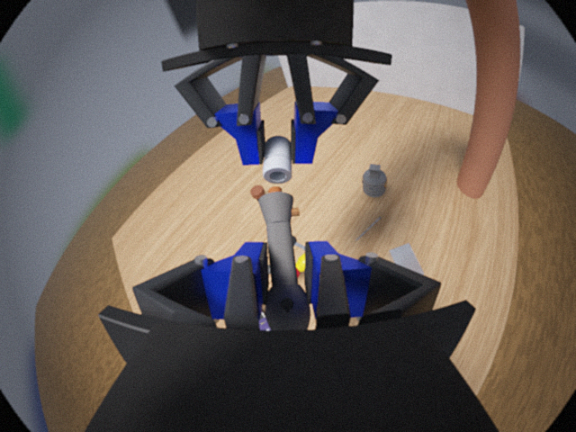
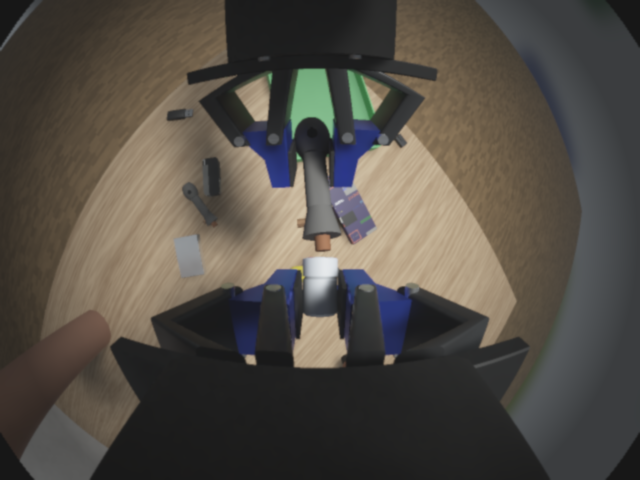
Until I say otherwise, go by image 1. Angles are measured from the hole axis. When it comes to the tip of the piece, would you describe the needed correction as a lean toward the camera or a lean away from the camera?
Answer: Away

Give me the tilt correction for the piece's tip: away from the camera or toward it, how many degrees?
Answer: Away from the camera, 2°

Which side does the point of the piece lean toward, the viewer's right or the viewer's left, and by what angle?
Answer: The viewer's left, 5°

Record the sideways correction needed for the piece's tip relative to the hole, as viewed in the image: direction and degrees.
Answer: Right, 5°

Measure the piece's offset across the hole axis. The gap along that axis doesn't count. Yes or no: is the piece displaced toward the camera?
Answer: No

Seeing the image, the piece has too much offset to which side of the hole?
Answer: The left
